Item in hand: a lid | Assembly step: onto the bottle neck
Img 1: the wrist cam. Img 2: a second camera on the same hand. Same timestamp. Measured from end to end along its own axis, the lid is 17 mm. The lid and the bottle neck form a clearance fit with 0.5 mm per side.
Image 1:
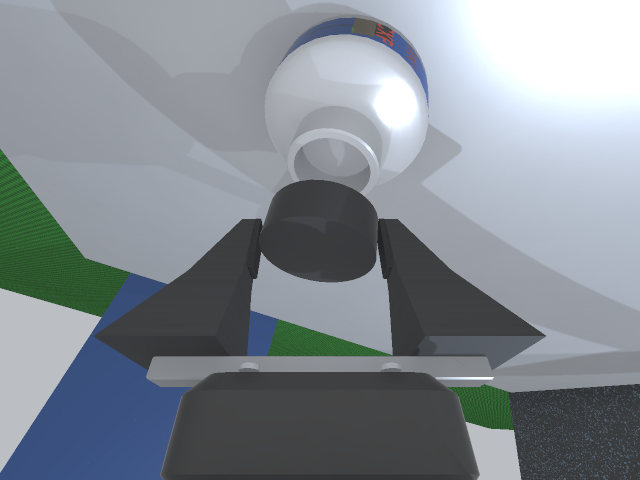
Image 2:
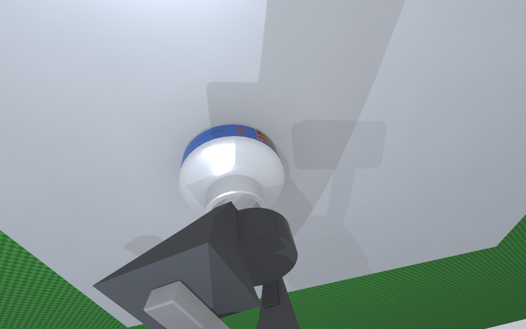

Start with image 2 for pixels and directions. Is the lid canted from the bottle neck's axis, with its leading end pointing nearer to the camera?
no

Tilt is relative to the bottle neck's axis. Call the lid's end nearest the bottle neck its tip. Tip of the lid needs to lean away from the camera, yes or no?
No

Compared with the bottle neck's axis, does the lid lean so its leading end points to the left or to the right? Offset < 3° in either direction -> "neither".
neither

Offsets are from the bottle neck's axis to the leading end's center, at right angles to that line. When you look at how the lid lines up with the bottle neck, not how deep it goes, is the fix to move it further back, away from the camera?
Yes

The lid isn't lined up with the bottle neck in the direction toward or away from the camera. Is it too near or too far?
Too near

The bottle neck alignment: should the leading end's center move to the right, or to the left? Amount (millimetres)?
left, 7 mm

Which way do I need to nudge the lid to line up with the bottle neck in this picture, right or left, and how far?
Left, 7 mm
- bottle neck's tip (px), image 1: (331, 171)
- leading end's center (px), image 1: (323, 219)
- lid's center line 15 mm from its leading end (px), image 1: (317, 250)
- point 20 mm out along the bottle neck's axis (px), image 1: (322, 206)
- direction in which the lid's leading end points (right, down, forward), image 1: [0.15, -0.81, 0.57]
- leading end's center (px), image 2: (251, 235)
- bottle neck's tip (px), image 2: (236, 214)
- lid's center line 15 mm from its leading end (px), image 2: (254, 259)
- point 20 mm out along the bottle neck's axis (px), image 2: (239, 241)
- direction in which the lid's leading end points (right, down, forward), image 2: [-0.14, -0.56, 0.82]
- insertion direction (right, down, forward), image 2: [-0.16, -0.59, 0.79]
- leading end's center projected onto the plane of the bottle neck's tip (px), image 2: (247, 209)
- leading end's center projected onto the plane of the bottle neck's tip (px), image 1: (331, 185)
